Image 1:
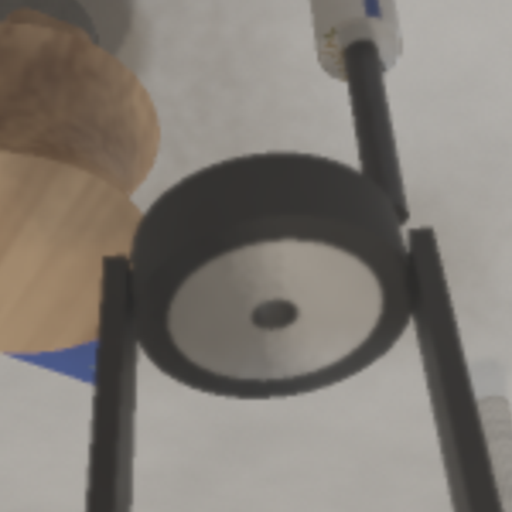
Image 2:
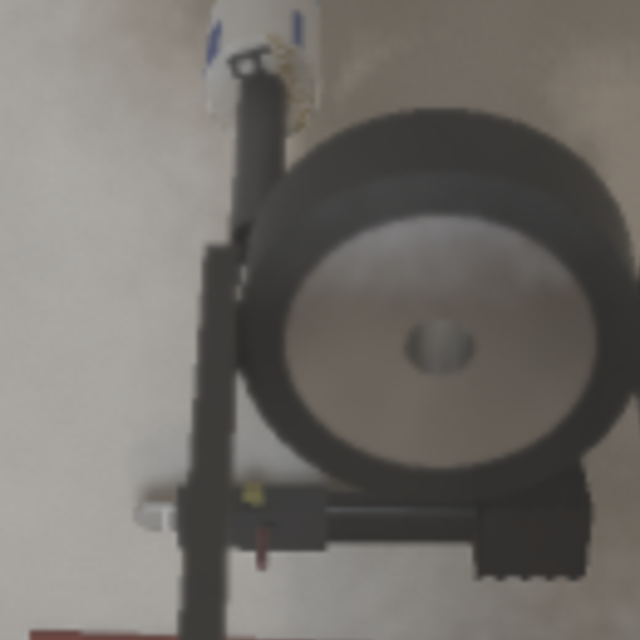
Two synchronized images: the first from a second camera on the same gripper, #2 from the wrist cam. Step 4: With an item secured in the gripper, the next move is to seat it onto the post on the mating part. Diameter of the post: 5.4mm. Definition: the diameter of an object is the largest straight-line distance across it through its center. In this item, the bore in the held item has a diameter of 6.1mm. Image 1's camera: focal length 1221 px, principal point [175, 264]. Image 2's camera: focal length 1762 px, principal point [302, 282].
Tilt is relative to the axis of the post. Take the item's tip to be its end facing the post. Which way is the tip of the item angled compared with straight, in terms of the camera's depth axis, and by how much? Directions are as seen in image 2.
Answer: Toward the camera, 2°
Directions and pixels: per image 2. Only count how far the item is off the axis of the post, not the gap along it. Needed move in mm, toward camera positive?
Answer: 2 mm
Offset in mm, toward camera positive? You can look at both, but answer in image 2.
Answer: -2 mm
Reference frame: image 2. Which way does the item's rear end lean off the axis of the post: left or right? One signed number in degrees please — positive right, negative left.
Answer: -4
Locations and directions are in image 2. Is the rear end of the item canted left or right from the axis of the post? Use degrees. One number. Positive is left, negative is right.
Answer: 4
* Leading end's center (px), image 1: [264, 247]
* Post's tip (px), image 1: [388, 217]
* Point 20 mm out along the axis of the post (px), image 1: [409, 338]
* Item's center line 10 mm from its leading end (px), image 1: [273, 305]
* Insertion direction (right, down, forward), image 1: [-0.02, -0.77, 0.64]
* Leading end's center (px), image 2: [438, 273]
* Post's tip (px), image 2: [256, 244]
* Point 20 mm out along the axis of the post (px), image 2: [252, 365]
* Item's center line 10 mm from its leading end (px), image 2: [439, 337]
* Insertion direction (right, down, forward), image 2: [0.00, -0.52, 0.85]
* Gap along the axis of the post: 4 mm
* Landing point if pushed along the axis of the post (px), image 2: [435, 253]
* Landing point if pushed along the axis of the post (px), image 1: [262, 226]
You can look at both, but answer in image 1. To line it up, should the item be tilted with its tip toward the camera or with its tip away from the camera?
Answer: Tilt it 2° with its tip toward the camera.
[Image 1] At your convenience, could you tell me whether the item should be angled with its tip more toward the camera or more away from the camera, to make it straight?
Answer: Toward
